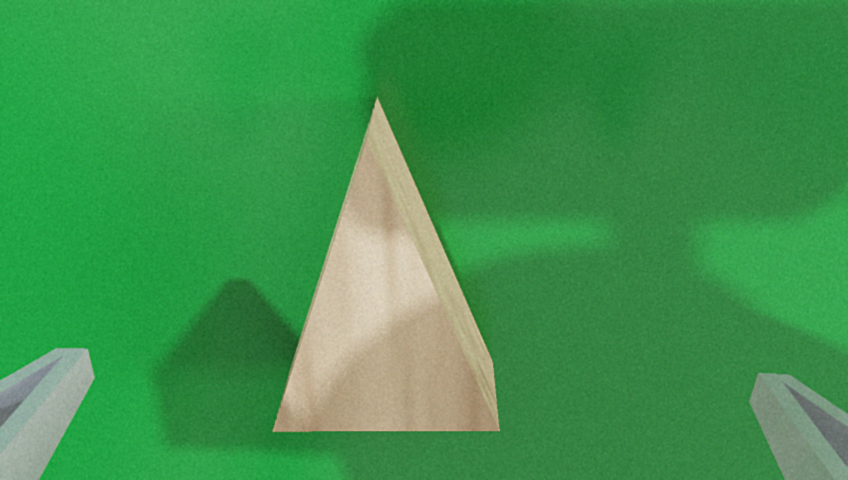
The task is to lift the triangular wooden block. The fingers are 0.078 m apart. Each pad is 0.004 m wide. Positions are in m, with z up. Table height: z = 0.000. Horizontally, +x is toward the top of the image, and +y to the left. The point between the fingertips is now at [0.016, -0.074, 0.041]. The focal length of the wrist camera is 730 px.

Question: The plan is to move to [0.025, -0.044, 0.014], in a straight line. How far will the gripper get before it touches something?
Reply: All the way
